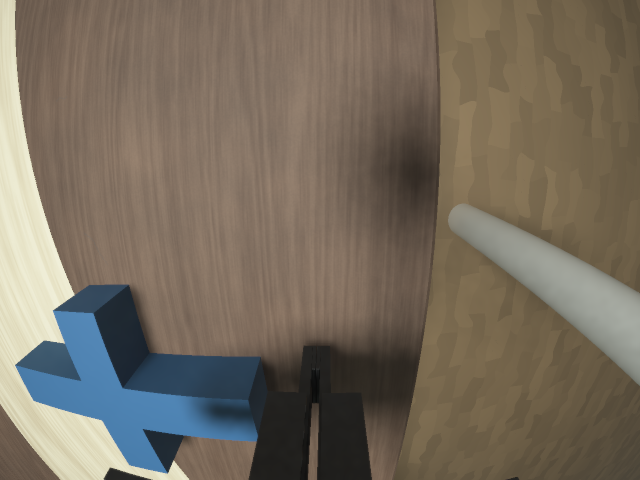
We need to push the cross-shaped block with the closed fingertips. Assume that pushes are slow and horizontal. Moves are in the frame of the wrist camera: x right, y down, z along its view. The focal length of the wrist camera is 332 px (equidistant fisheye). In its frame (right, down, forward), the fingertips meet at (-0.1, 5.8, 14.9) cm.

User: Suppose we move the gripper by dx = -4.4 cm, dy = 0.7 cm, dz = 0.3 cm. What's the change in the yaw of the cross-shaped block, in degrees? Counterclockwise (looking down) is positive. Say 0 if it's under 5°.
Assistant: 0

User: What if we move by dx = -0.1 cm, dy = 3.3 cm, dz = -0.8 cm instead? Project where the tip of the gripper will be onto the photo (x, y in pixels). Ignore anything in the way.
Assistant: (314, 429)
